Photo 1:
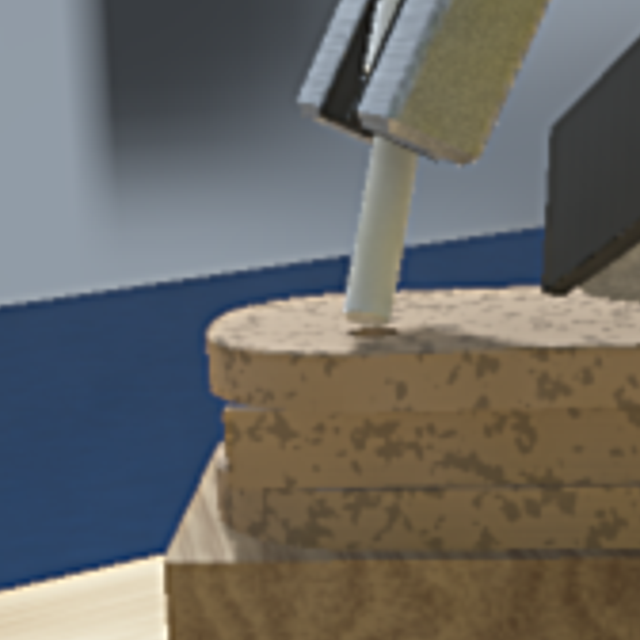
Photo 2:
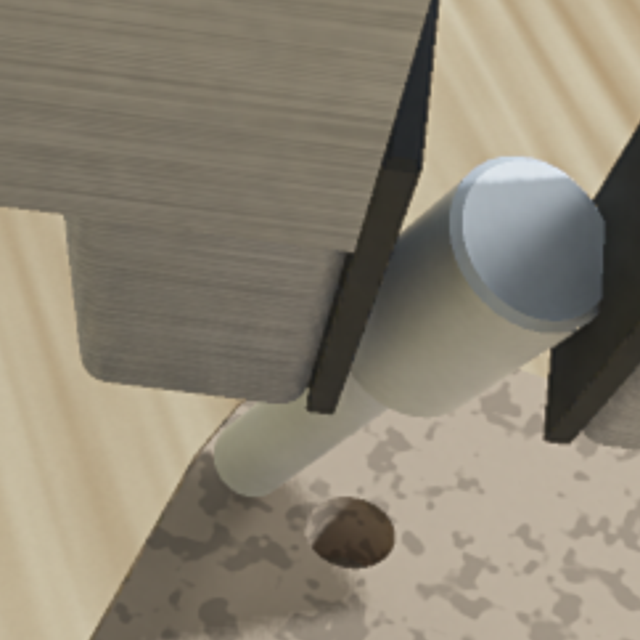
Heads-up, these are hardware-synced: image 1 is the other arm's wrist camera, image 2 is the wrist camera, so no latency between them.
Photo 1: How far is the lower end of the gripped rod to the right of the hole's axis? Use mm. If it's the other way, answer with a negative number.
-1
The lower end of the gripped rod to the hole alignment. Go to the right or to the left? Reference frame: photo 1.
Right
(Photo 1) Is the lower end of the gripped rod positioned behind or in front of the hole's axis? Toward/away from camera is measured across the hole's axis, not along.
In front
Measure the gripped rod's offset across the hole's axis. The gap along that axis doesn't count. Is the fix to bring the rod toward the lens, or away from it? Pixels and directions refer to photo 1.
Away from the lens, 8 mm.
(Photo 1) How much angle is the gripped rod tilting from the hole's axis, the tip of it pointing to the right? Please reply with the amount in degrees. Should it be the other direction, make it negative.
-12
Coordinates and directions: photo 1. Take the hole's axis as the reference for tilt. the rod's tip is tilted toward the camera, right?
yes
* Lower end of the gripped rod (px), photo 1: (366, 320)
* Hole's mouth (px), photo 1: (373, 332)
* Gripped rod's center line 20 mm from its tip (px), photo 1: (394, 157)
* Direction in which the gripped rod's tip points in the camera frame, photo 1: [-0.21, 0.94, -0.28]
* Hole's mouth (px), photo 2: (350, 532)
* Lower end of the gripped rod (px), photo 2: (248, 460)
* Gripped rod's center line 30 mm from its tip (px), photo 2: (455, 303)
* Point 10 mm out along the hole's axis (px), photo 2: (370, 438)
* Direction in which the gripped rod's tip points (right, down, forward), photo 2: [-0.40, 0.33, 0.85]
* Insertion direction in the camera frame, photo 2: [-0.10, 0.67, 0.73]
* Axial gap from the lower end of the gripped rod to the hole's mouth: 3 mm
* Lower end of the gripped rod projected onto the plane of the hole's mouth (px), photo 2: (244, 486)
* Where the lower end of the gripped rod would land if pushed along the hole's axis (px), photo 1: (367, 345)
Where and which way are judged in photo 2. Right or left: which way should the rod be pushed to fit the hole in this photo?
It should be pushed to the right.
